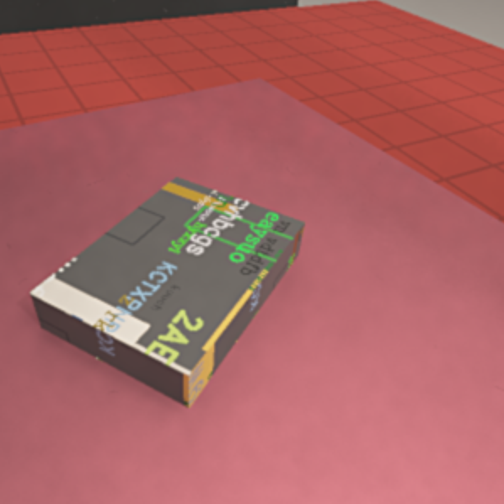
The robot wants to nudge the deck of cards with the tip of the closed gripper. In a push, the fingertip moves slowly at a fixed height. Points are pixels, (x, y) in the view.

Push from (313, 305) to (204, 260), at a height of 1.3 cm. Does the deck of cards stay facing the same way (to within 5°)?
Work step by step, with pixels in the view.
In the view, it goes mostly left.
The center of mass is at (181, 271). Projected to the push's height, it's at (181, 263).
The push's line passes above the center of mass.
Pushing left, above the center of mass, turns it counterclockwise.
Answer: No
